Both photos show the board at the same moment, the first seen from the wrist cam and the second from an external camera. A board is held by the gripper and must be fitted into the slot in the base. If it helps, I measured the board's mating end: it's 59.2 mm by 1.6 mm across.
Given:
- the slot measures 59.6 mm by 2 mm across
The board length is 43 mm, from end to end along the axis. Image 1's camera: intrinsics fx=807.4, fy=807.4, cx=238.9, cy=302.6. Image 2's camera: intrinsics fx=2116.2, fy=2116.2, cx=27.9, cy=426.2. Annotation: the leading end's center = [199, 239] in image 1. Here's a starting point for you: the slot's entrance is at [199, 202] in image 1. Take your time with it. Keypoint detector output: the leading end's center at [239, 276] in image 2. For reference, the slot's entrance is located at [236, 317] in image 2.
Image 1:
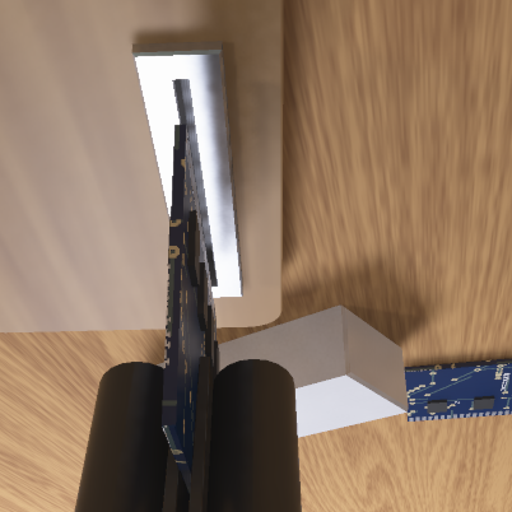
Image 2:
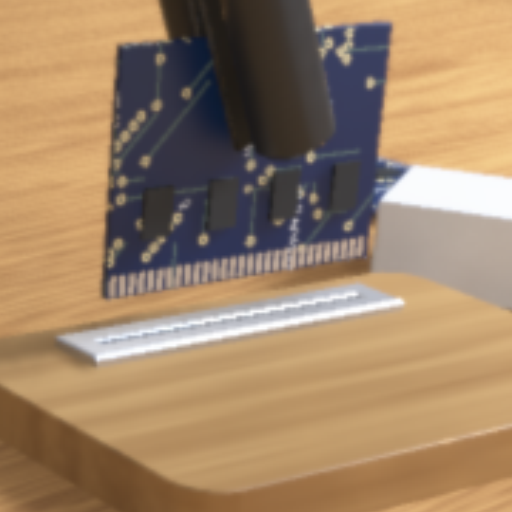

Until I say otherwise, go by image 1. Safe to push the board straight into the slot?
Yes. It's lined up and straight, so guide it straight in.
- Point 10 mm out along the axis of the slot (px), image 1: [198, 252]
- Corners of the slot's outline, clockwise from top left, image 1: [174, 83], [188, 83], [217, 284], [207, 285]
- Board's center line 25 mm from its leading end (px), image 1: [196, 378]
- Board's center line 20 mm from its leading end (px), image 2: [248, 165]
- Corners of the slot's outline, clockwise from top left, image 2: [99, 339], [354, 293], [362, 296], [106, 343]
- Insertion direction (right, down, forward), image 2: [-0.05, 0.93, 0.36]
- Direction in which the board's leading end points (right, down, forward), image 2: [-0.05, 0.93, 0.36]
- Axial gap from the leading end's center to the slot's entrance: 7.5 mm
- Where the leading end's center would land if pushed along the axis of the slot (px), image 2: [235, 317]
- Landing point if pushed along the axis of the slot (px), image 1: [200, 202]
